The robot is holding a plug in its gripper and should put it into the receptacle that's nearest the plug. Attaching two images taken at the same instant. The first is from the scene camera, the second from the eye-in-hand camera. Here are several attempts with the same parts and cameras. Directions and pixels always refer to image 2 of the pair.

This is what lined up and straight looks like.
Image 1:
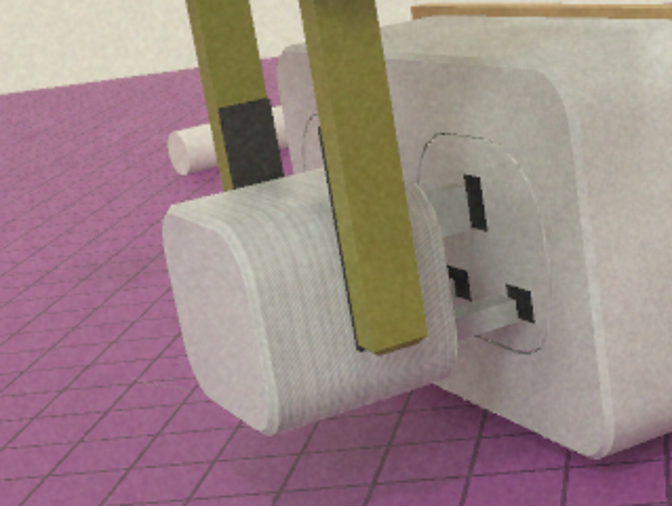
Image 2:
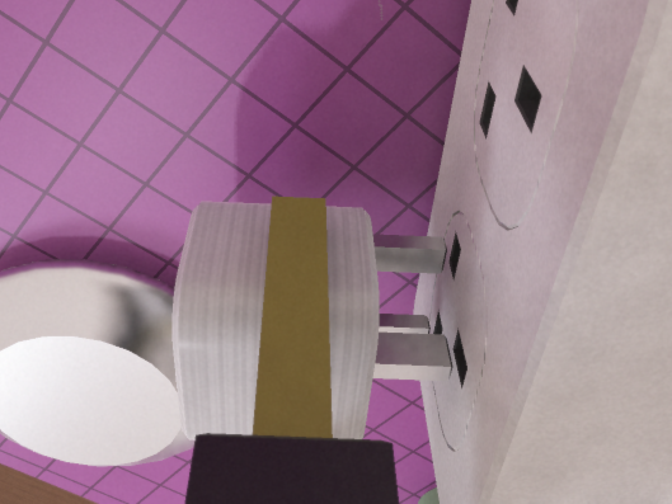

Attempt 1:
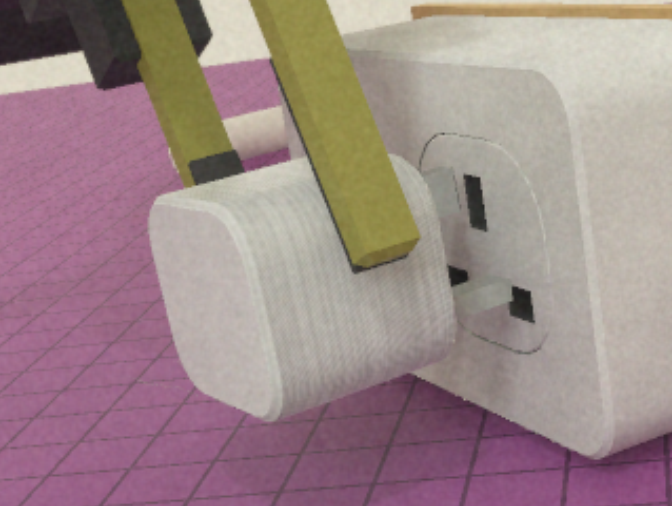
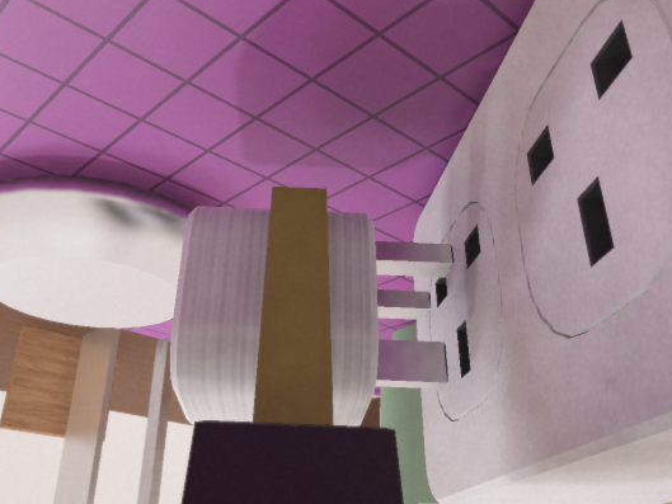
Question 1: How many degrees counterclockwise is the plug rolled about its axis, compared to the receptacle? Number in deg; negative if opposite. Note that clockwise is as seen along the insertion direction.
2.5
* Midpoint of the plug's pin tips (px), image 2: (442,328)
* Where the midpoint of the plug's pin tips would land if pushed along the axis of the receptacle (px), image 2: (461,329)
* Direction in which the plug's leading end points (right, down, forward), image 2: [1.00, 0.04, 0.00]
